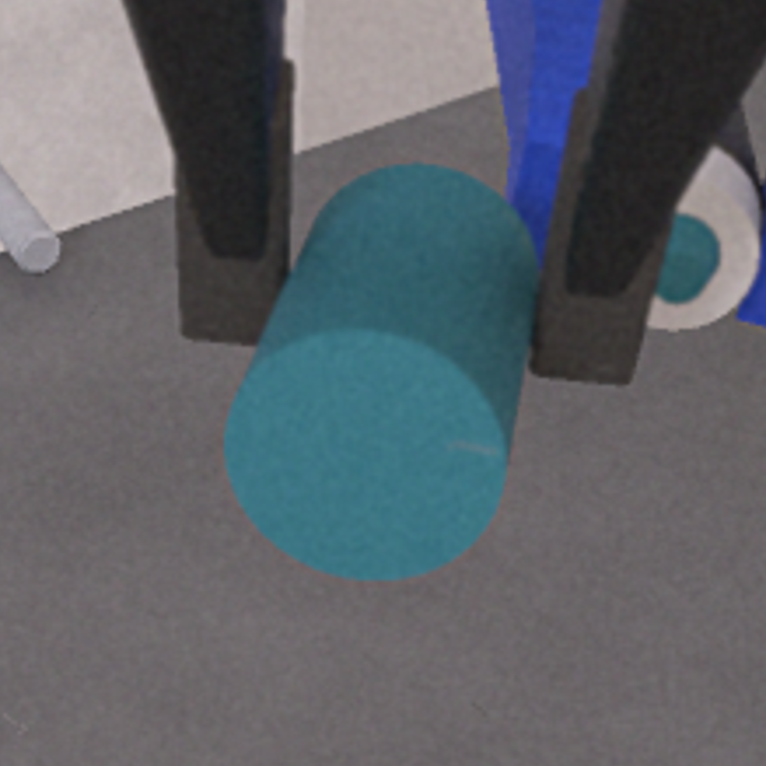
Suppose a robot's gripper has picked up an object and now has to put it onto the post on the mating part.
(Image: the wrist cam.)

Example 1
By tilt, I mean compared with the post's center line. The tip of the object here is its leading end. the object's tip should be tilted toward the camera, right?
no
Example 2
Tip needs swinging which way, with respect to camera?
Away from the camera.
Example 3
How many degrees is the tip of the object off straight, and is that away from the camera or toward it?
3°, toward the camera
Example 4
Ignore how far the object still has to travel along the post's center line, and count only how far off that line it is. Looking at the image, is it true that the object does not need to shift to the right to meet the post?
No
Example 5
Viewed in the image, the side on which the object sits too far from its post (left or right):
Left
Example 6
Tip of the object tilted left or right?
Right
